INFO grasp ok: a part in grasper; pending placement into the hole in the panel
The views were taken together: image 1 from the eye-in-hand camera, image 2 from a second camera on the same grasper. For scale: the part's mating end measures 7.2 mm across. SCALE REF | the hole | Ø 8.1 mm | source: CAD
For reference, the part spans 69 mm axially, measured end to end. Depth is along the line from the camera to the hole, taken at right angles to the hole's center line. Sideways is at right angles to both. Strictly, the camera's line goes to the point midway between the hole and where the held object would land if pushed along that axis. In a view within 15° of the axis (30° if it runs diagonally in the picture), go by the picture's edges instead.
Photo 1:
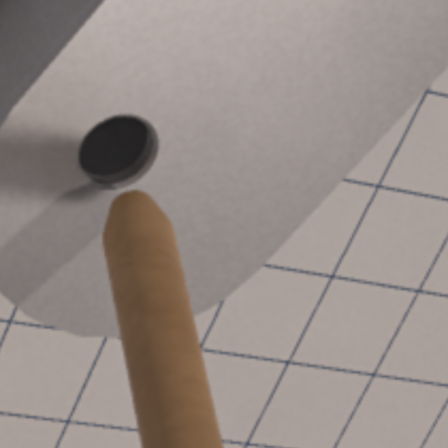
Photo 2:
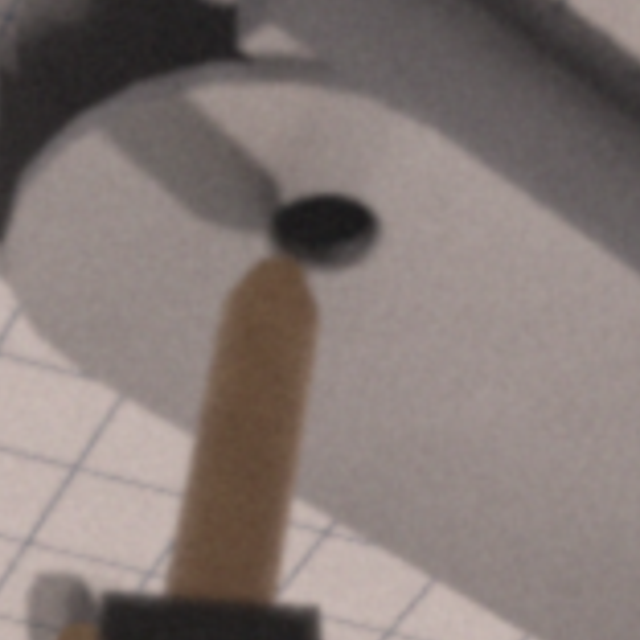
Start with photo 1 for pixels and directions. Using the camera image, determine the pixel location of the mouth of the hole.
(117, 152)
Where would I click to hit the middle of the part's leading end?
(132, 206)
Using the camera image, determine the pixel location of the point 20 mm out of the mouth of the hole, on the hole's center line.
(187, 258)
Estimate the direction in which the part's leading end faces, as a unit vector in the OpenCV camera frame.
[-0.08, -0.71, 0.70]
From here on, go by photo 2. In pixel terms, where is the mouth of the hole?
(323, 233)
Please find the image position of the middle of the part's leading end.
(277, 280)
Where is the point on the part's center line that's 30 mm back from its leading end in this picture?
(227, 555)
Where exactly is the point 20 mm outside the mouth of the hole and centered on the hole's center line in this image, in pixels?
(334, 444)
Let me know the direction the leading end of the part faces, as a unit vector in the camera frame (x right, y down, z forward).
[0.19, -0.59, 0.78]
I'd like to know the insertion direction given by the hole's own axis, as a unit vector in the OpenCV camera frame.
[0.04, -0.75, 0.66]
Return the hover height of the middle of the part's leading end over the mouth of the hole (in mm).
4.8 mm
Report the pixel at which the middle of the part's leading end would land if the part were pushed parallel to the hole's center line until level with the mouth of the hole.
(275, 232)
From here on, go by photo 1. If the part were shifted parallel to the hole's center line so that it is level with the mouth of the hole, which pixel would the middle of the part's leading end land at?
(116, 182)
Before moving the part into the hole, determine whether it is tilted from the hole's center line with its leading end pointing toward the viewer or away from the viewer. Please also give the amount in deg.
Toward, 1.9 degrees
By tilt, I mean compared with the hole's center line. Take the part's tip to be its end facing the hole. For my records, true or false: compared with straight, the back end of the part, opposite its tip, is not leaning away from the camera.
False
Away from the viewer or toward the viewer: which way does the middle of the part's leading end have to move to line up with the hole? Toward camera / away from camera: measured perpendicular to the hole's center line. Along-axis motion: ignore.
Toward
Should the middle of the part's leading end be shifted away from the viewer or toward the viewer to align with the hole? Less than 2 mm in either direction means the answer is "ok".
Toward
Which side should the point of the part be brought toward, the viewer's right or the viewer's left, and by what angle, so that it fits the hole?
The viewer's left, 13.9°
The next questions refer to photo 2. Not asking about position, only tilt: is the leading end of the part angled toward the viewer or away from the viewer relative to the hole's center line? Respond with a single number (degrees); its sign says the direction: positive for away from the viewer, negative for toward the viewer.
12.0
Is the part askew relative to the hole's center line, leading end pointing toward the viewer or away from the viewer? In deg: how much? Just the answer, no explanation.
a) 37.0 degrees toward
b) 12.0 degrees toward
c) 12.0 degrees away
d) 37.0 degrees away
c
